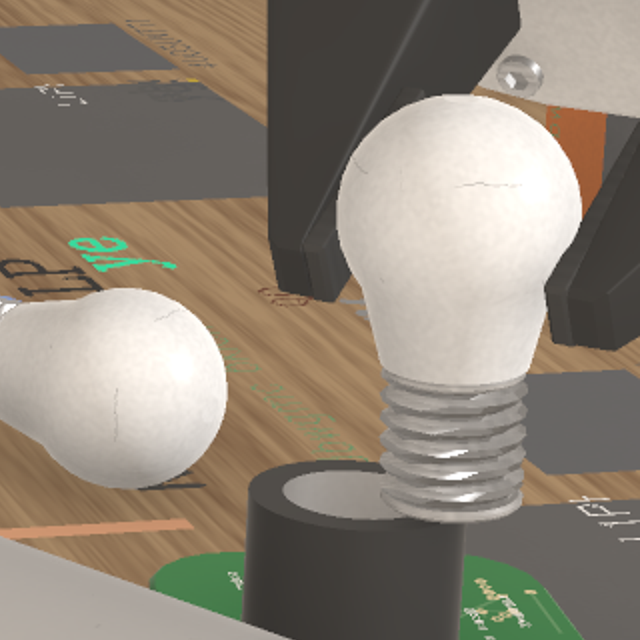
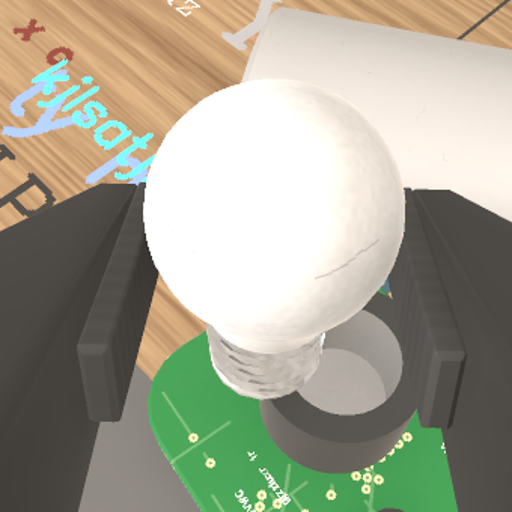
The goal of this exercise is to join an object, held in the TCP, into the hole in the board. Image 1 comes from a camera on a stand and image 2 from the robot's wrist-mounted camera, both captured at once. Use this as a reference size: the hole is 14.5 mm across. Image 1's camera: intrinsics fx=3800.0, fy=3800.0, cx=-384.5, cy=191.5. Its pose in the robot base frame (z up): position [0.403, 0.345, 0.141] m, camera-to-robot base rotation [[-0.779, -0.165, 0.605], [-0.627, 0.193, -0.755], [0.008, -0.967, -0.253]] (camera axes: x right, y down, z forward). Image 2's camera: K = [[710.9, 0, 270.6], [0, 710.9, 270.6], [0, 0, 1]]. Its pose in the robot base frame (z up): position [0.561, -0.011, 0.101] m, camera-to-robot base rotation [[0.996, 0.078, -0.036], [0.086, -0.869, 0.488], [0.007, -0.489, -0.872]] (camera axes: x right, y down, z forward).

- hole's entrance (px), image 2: (343, 358)
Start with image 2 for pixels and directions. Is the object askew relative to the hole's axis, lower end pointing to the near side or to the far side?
near side
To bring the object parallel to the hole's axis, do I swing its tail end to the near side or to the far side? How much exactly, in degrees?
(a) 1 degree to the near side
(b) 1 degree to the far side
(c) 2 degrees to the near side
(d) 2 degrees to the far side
c
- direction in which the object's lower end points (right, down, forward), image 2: [-0.04, 0.51, 0.86]
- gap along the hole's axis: 2 mm
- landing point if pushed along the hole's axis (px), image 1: (449, 515)
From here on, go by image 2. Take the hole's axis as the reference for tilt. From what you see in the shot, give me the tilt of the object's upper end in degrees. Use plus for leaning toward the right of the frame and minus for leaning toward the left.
2°
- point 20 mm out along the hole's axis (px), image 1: (369, 299)
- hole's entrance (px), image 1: (357, 494)
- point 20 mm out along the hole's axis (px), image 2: (363, 281)
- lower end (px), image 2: (264, 348)
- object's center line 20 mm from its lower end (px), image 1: (456, 302)
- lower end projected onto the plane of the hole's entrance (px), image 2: (264, 352)
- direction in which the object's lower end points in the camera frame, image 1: [0.03, 0.97, 0.26]
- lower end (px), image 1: (450, 501)
